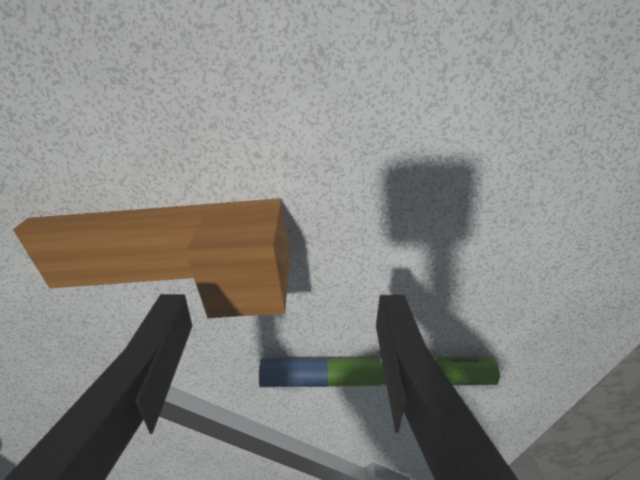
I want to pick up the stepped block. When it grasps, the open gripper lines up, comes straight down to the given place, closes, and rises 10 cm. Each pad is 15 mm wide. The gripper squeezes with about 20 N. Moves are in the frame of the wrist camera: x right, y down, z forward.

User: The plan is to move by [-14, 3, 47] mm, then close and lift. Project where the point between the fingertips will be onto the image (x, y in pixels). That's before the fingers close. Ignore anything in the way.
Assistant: [262, 297]

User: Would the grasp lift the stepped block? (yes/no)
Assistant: no

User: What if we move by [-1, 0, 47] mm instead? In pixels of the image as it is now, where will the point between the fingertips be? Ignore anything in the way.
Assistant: [292, 292]

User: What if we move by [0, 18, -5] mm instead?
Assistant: [282, 366]

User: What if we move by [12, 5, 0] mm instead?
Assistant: [319, 325]

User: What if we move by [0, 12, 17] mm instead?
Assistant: [287, 332]

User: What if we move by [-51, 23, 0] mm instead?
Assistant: [135, 378]

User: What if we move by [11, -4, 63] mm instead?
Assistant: [317, 279]

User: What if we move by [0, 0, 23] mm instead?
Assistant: [289, 299]
